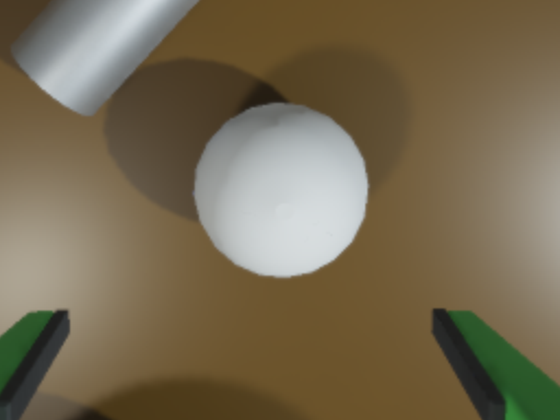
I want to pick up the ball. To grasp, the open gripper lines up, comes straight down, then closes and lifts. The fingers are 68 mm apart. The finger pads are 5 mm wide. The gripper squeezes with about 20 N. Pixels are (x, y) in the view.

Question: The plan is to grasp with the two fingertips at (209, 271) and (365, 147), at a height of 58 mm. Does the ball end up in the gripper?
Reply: No.
